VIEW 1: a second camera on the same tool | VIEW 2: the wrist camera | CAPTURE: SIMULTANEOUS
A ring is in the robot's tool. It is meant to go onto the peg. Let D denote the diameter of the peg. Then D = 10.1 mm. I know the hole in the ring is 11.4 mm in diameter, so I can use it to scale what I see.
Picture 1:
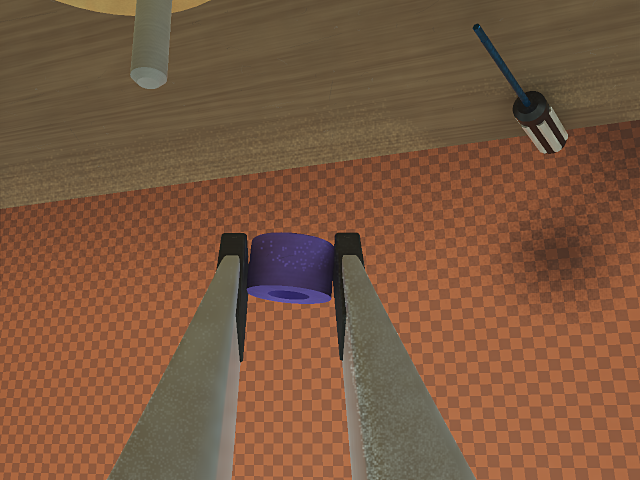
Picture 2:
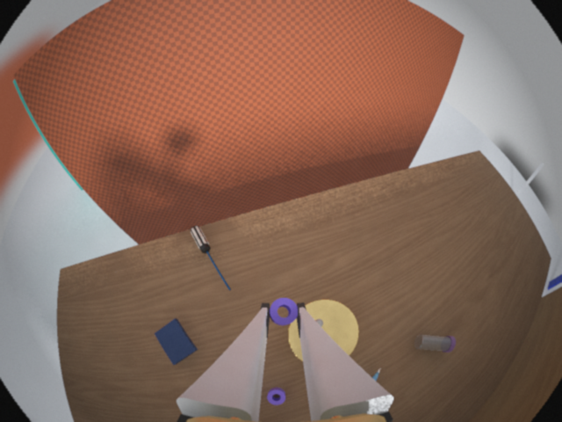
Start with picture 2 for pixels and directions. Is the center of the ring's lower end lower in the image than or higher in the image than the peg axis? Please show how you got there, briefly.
Leading end at (282, 312), peg at (319, 323)
Gap along the axis ≈ 45.7 mm
Pushed straight on, it lands at (281, 317)
Its miss has a component of 7.0 px up in the image
Scale that way ≈ 0.87 px/mm
Offset = 7.0 / 0.87 = 8.0 mm
=> higher
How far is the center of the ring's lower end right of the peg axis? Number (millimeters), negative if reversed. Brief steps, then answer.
Leading end at (282, 312), peg at (319, 323)
Gap along the axis ≈ 45.7 mm
Pushed straight on, it lands at (281, 317)
Its miss has a component of 37.2 px left
Scale that way ≈ 0.91 px/mm
Offset = 37.2 / 0.91 = 40.9 mm
=> -40.9
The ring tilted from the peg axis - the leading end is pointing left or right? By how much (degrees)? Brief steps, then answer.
Leading end at (282, 312)
10 mm back along its center line: (283, 311)
If it were straight, that would be at (282, 311)
The difference has a component of 1.2 px right
At about 1.19 px/mm, that's 1.2 / 1.19 = 1.0 mm
Its tail end leans asin(1.0 / 10) = 6° that way, so its leading end points left
=> 6 degrees left
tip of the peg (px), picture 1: (148, 83)
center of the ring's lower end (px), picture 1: (293, 245)
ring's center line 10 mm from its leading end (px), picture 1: (290, 279)
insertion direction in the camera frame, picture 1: [-0.02, -0.96, 0.28]
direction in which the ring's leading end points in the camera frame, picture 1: [0.08, -0.95, 0.29]
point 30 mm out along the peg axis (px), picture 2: (324, 321)
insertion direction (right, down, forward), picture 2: [0.00, 0.57, 0.82]
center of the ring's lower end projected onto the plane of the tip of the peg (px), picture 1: (292, 99)
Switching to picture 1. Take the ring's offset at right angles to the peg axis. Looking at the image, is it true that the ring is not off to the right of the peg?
No
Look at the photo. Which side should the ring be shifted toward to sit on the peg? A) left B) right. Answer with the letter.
A
